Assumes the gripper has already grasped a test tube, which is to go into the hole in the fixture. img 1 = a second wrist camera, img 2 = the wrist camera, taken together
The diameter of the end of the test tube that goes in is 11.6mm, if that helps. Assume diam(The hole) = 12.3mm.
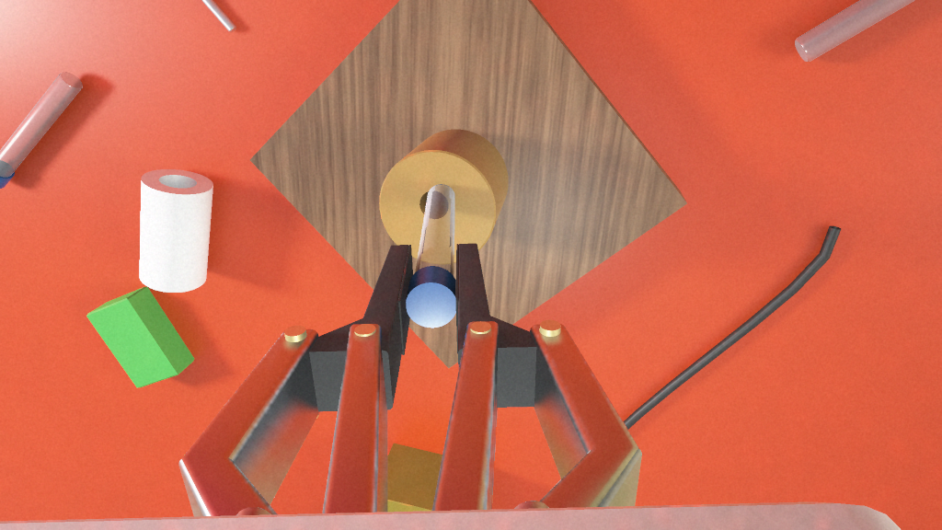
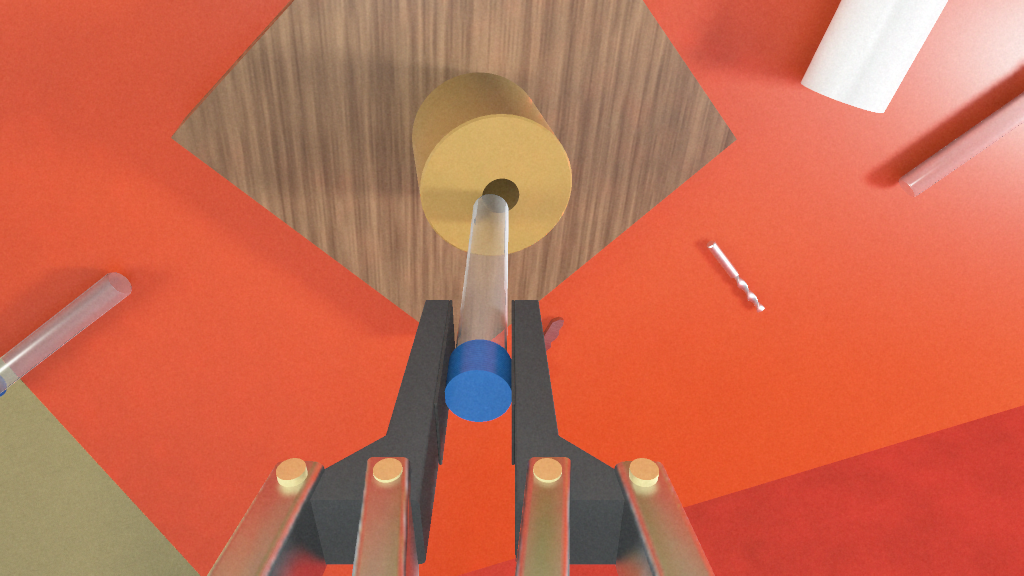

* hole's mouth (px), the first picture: (434, 205)
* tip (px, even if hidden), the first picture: (441, 197)
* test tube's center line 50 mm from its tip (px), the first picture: (437, 245)
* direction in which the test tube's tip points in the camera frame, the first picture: [-0.02, -0.42, 0.91]
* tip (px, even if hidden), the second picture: (490, 209)
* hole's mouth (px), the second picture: (500, 196)
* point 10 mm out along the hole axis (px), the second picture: (506, 209)
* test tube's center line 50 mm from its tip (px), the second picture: (485, 290)
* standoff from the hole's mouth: 1 mm
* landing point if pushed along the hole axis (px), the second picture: (490, 207)
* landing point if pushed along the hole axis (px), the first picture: (442, 196)

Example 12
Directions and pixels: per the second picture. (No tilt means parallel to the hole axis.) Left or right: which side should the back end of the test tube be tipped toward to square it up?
Right

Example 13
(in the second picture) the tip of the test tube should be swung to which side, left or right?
left

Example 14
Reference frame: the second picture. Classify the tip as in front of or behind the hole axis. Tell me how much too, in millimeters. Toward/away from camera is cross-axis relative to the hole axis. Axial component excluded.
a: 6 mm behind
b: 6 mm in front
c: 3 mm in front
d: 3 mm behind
d

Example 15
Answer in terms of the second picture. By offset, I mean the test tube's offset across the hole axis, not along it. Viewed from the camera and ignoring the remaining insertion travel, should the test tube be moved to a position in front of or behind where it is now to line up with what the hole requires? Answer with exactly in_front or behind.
in_front

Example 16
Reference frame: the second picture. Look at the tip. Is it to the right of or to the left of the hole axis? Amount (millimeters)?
left, 5 mm

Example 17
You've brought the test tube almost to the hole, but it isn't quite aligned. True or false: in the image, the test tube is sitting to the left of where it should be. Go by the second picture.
True

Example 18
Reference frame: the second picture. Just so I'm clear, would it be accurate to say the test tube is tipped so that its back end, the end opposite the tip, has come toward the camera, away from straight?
Yes

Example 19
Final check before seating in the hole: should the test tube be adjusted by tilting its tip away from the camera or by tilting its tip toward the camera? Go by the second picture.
It should be adjusted by tilting its tip 5° toward the camera.

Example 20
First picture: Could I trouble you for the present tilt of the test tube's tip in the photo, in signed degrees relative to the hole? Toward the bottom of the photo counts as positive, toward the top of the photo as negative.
-2°
